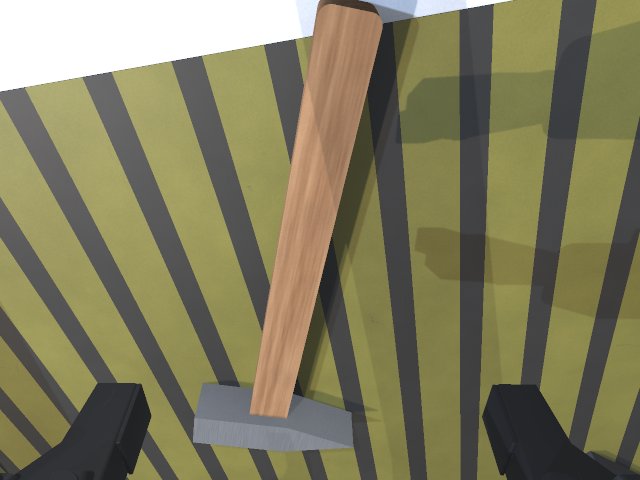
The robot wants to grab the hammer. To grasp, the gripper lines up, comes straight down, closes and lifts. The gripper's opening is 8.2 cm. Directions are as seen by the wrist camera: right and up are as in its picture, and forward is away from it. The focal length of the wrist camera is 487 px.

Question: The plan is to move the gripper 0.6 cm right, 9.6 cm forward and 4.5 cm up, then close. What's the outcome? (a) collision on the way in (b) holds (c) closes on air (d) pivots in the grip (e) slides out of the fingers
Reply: d

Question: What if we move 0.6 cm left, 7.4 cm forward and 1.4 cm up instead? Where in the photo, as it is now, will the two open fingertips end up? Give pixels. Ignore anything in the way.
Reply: (198, 302) and (407, 303)

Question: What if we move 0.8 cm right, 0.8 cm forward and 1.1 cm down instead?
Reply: (187, 431) and (505, 431)

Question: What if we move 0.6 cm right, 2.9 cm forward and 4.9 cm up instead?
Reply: (200, 204) and (473, 206)
